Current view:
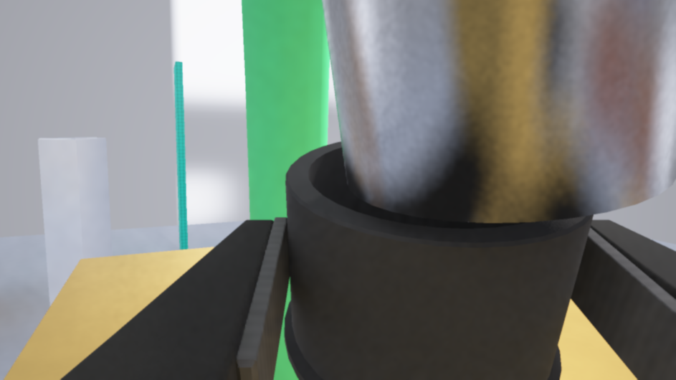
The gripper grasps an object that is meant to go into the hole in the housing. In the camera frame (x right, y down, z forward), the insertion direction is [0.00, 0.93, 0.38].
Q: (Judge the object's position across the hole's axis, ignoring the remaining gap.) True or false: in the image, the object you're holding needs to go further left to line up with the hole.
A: True
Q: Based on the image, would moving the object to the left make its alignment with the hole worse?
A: No
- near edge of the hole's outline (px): (412, 224)
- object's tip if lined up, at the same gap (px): (431, 144)
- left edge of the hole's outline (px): (316, 159)
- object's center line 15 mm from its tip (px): (486, 49)
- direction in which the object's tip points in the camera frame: [0.14, 0.94, 0.30]
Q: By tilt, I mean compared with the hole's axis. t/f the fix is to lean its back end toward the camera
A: true
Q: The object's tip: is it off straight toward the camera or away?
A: Toward, by 2°.
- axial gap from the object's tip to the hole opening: 4.6 mm
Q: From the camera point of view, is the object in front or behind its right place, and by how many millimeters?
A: In front, 7.3 mm
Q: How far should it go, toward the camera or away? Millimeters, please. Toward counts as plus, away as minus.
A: -7.3 mm
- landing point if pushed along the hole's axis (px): (484, 194)
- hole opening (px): (428, 171)
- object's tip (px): (488, 164)
